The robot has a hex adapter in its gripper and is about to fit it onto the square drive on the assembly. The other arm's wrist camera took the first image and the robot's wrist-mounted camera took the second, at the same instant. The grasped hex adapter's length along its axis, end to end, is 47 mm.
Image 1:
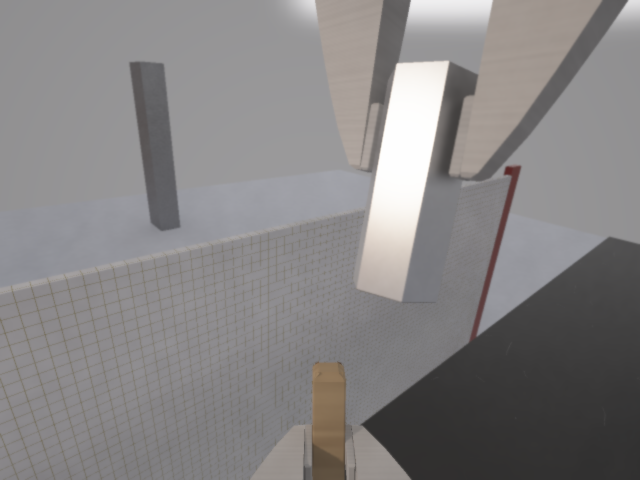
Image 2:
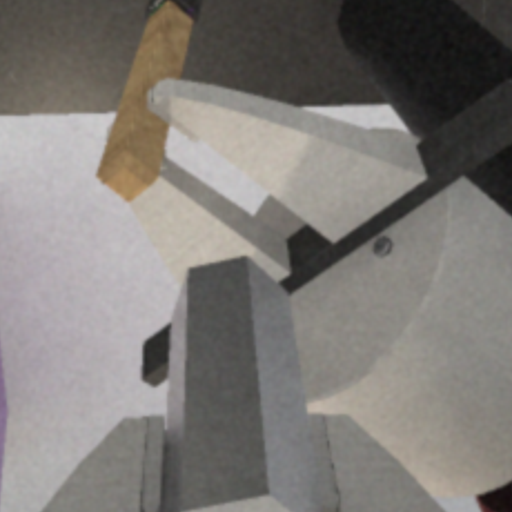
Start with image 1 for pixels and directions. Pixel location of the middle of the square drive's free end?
(328, 367)
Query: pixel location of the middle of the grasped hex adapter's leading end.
(392, 290)
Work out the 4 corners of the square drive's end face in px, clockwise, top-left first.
(315, 360), (341, 360), (343, 373), (315, 373)
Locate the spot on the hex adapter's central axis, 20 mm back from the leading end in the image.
(408, 204)
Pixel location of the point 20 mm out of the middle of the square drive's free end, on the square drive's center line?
(329, 301)
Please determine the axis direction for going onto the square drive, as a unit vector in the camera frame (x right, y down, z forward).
[0.00, 0.98, 0.17]
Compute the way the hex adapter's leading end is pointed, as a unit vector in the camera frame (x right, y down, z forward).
[-0.16, 0.98, 0.14]
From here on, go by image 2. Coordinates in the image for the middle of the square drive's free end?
(125, 182)
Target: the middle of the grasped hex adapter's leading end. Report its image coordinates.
(229, 303)
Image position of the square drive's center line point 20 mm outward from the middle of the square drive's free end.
(106, 250)
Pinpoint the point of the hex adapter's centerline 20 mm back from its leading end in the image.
(233, 390)
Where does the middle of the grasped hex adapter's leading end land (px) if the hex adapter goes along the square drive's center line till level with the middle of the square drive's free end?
(237, 199)
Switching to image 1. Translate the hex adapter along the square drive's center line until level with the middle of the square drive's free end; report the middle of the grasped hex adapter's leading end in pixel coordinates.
(388, 403)
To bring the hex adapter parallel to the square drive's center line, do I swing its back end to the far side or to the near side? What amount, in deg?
Near side, 3°
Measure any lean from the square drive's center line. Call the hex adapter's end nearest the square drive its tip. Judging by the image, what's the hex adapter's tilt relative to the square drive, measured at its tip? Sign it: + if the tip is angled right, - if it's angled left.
-9°
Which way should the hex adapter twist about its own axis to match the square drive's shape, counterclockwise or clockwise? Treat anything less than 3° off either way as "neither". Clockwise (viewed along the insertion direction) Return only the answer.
Clockwise
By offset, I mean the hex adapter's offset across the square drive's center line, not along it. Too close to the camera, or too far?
Too close.
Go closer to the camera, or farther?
Farther.
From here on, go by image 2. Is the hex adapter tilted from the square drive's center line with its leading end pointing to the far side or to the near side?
Far side
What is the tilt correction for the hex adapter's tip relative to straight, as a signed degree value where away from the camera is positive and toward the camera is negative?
-9°
